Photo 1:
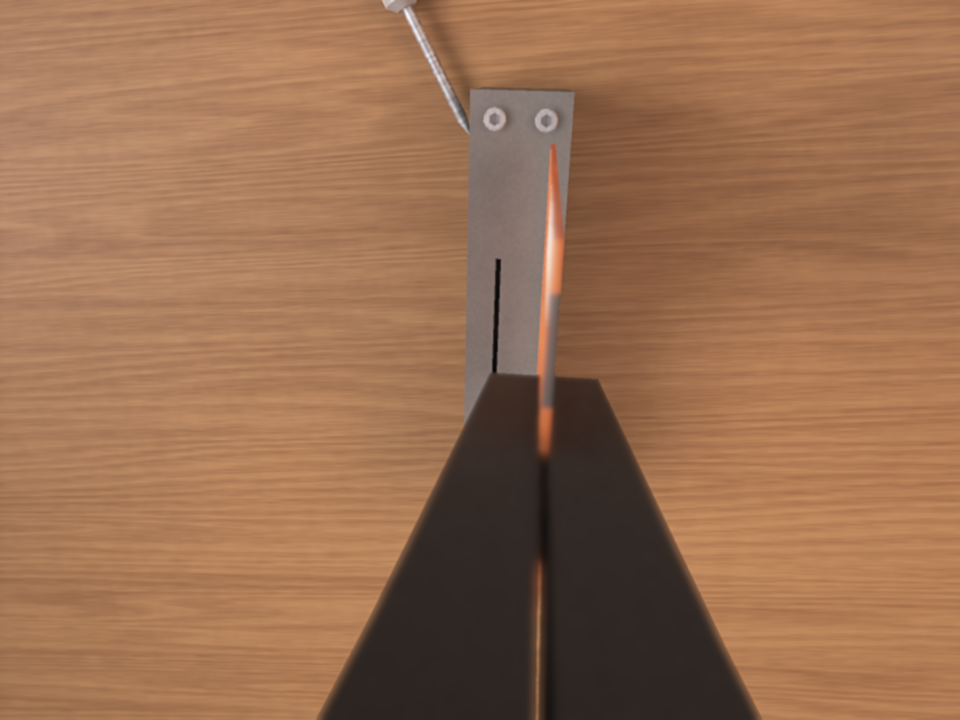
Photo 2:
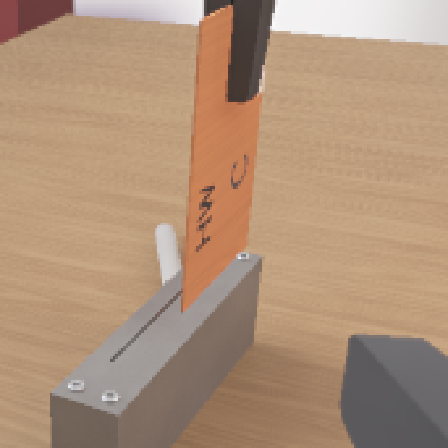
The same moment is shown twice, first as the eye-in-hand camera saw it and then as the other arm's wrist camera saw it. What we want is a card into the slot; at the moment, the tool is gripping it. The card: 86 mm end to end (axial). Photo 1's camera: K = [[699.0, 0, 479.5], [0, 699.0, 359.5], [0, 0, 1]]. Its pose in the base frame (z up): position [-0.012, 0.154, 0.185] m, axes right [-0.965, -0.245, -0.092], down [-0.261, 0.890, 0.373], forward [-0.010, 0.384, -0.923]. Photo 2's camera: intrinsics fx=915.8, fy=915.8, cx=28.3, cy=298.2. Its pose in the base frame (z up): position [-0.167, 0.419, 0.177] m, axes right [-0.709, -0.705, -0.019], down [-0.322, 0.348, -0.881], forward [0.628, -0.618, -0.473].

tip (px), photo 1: (545, 277)
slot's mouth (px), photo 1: (494, 372)
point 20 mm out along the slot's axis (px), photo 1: (487, 410)
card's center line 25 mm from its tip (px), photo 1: (544, 315)
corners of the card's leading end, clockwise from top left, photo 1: (550, 150), (555, 150), (540, 388), (536, 388)
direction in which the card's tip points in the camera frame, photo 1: [0.09, -0.38, 0.92]
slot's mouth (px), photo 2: (151, 320)
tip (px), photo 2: (215, 277)
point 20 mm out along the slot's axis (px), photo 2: (154, 263)
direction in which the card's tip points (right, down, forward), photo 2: [0.02, 0.88, 0.48]
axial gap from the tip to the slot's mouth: 7 mm
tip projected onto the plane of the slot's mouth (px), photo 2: (214, 295)
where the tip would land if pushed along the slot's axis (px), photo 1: (545, 269)
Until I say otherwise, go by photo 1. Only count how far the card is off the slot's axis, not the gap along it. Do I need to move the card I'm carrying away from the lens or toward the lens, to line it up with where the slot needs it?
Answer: I need to move it away from the lens.
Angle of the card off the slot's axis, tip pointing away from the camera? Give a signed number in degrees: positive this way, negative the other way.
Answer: 0
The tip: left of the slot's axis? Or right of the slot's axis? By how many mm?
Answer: 9 mm right
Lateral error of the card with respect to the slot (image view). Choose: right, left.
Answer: Right
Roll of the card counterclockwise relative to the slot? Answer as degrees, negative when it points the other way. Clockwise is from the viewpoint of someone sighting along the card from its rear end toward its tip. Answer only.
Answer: 0
